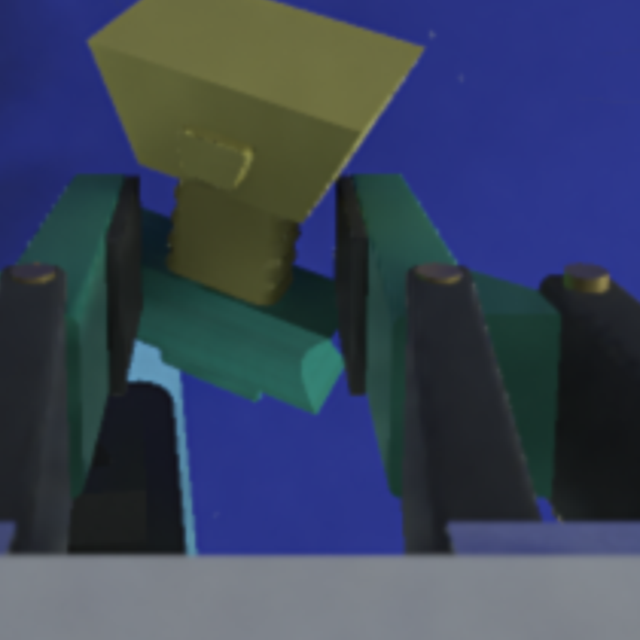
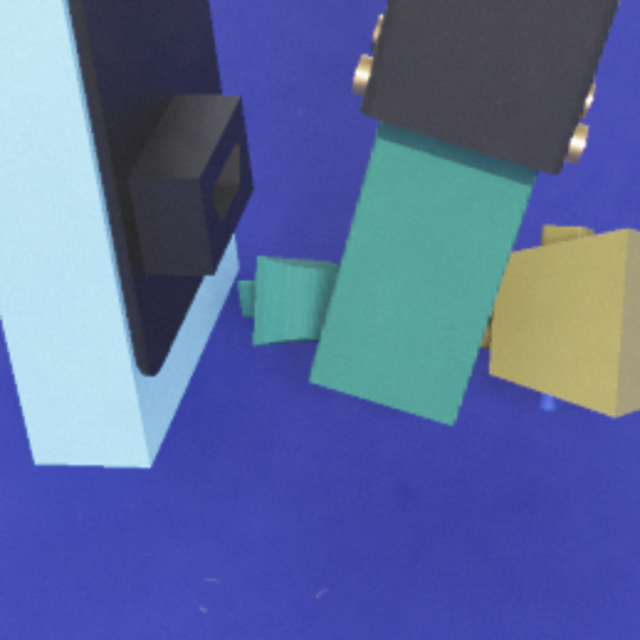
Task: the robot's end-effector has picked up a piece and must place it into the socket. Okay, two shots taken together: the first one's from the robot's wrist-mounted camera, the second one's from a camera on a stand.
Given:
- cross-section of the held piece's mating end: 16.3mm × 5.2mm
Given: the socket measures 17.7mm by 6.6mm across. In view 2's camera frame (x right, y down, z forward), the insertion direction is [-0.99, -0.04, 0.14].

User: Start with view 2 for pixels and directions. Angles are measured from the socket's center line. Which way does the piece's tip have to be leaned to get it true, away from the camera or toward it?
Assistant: Toward
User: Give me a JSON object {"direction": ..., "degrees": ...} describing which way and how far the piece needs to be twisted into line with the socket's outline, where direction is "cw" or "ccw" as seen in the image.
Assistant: {"direction": "ccw", "degrees": 31}
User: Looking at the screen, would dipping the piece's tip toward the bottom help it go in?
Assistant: Yes
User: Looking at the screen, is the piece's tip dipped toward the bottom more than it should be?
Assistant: No
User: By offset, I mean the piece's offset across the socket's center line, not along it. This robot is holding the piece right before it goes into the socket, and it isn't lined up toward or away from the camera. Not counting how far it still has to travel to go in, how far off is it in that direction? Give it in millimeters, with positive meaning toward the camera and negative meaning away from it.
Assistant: +18 mm
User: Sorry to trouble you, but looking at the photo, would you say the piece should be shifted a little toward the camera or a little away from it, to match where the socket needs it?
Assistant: away
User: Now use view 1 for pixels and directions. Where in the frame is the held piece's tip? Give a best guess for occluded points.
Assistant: [215, 372]
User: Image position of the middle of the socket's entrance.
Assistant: [51, 451]
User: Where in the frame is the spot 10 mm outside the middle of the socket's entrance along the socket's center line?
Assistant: [48, 401]
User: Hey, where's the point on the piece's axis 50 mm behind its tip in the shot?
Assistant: [255, 81]
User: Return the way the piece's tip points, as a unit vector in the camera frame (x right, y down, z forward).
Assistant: [-0.12, 0.87, 0.49]
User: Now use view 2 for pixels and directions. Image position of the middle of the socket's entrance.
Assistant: [227, 184]
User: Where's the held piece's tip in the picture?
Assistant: [254, 299]
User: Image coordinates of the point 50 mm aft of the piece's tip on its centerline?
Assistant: [600, 320]
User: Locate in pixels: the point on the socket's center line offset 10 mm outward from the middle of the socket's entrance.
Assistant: [292, 185]
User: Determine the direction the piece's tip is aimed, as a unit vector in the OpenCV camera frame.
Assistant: [-0.98, -0.09, 0.20]
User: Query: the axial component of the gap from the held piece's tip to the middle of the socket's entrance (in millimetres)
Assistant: 9 mm
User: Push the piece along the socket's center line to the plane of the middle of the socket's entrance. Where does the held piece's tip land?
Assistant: [194, 297]
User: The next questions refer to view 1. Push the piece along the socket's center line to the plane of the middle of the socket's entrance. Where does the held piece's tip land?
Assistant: [213, 415]
